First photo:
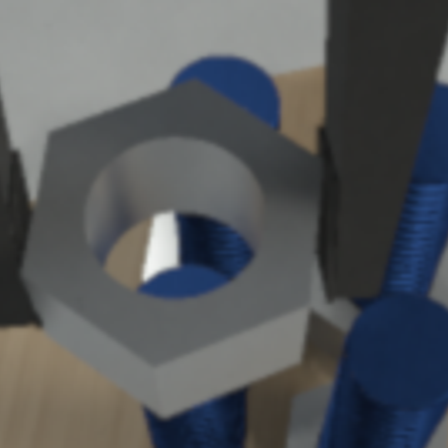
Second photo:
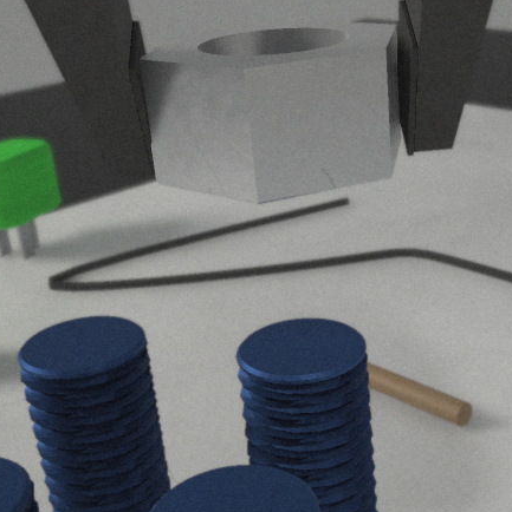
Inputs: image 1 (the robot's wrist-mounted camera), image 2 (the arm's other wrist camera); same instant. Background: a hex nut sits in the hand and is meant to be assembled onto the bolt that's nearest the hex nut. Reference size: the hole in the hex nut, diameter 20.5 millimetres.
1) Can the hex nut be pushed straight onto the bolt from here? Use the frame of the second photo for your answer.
No. Shift the hex nut 6.5 mm toward the camera. Then slide it straight on.
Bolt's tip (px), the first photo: [186, 319]
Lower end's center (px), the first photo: [182, 282]
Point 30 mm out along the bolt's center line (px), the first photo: [177, 223]
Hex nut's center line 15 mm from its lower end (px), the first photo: [176, 225]
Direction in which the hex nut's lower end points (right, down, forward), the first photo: [-0.02, 0.31, 0.95]
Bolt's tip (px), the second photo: [300, 344]
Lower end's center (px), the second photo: [284, 161]
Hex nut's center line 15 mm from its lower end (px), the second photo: [274, 55]
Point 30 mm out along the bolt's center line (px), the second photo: [283, 147]
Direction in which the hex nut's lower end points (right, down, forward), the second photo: [0.07, 0.92, 0.40]
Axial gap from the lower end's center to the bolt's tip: 26.2 mm
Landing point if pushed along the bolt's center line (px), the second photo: [299, 325]
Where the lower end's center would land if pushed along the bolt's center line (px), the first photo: [189, 358]
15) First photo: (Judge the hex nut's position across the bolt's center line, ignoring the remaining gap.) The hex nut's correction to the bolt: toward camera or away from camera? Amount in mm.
Away from camera, 6.5 mm.
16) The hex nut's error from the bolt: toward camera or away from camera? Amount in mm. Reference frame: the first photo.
Toward camera, 6.5 mm.
